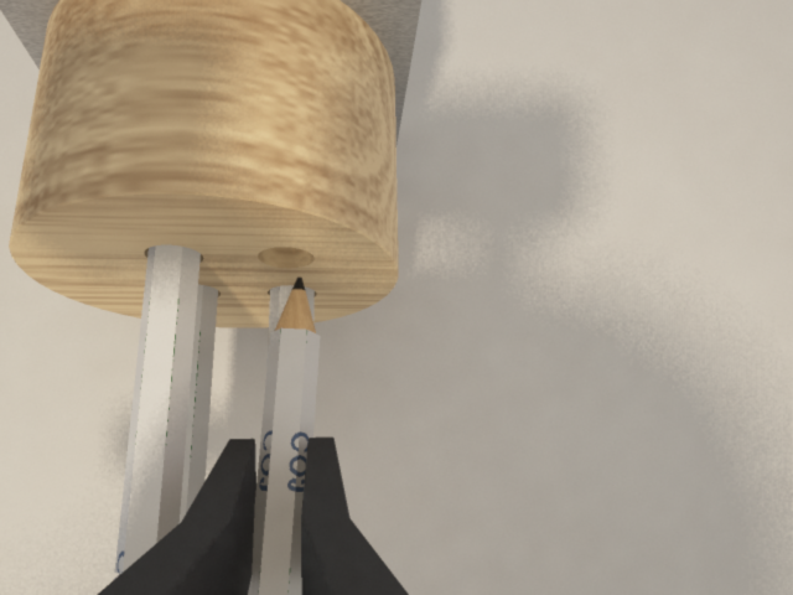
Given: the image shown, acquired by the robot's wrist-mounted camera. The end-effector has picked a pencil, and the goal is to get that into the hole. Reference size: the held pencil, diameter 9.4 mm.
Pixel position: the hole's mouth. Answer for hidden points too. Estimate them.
(286, 257)
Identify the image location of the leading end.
(299, 277)
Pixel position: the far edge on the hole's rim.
(286, 268)
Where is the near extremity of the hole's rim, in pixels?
(286, 247)
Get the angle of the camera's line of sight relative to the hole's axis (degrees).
68.2 deg
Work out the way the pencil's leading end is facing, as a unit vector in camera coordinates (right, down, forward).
[0.03, -0.95, 0.30]
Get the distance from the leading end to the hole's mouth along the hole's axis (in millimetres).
1.4 mm
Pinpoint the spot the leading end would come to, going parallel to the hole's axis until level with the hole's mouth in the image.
(299, 270)
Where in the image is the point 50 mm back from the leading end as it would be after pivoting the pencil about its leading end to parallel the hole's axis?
(291, 553)
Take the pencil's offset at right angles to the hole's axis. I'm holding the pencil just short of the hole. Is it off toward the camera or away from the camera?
It's off away from the camera.
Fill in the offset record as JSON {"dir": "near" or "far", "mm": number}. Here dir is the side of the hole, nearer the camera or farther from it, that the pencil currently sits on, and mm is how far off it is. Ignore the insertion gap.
{"dir": "far", "mm": 6.3}
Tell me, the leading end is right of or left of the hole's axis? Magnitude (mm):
Right, 2.6 mm
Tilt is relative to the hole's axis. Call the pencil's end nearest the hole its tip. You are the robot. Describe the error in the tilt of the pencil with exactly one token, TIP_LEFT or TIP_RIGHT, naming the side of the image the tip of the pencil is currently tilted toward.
TIP_RIGHT
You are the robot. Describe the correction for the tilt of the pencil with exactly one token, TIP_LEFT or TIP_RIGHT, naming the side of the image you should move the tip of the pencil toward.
TIP_LEFT
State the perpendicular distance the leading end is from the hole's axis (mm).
6.8 mm
